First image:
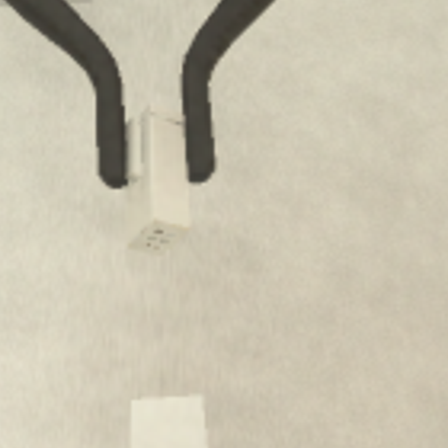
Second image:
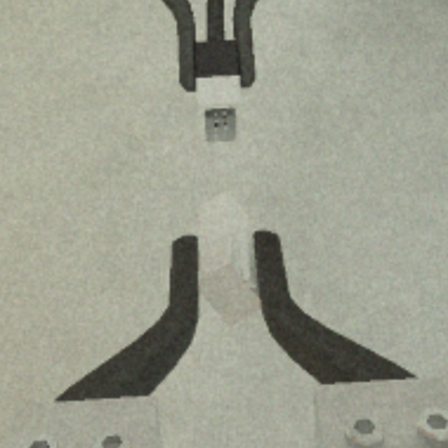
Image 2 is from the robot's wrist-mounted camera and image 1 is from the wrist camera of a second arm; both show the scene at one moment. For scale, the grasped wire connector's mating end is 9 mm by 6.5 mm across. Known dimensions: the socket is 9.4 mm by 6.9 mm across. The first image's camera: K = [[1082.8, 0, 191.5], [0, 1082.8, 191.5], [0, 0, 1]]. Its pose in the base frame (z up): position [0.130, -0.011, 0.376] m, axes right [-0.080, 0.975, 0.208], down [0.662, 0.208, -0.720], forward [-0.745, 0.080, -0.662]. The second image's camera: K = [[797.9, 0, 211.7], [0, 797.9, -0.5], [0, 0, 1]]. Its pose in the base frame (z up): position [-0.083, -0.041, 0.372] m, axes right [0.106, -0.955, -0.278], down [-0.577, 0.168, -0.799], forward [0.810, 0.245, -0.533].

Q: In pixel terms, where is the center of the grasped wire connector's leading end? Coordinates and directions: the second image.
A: [226, 214]
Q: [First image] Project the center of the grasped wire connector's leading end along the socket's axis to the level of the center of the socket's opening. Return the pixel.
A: [168, 405]
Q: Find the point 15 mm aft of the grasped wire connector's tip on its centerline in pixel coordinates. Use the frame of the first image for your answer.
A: [155, 158]
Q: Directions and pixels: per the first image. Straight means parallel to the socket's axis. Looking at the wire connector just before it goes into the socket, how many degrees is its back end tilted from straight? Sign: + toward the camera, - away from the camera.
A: +11°
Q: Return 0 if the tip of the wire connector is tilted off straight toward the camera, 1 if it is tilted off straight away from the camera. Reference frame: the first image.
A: 1
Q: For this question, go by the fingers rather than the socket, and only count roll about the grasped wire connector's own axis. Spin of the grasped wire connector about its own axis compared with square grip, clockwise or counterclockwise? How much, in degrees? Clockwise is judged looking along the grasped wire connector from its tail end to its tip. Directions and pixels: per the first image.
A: 31 degrees counterclockwise
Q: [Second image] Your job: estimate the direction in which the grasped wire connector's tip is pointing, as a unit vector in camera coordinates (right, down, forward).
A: [-0.01, -0.35, 0.94]
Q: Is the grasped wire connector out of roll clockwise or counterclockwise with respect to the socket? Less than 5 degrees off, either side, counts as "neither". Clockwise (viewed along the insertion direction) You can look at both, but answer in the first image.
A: counterclockwise
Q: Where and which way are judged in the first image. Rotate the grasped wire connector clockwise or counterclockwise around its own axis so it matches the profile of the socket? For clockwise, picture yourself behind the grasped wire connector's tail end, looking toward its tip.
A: clockwise
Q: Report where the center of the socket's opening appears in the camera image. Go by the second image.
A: [221, 125]
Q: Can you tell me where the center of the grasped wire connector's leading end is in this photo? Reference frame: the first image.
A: [158, 239]
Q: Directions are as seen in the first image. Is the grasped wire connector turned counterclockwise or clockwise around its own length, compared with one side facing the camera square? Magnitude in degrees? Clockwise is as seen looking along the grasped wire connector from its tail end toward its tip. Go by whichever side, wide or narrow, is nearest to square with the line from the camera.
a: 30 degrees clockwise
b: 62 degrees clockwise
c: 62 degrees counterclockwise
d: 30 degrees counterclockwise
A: d
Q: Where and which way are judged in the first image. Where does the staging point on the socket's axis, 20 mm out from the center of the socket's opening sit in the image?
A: [161, 306]
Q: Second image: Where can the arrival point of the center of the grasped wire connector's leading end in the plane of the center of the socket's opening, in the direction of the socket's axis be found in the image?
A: [219, 111]
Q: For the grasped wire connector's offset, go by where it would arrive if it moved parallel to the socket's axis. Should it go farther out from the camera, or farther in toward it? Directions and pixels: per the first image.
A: Farther out from the camera, 4 mm.
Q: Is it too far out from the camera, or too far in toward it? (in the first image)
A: Too far in toward the camera, 4 mm.
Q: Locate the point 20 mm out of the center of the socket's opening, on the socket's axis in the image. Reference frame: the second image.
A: [225, 192]
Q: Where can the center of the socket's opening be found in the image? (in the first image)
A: [168, 423]
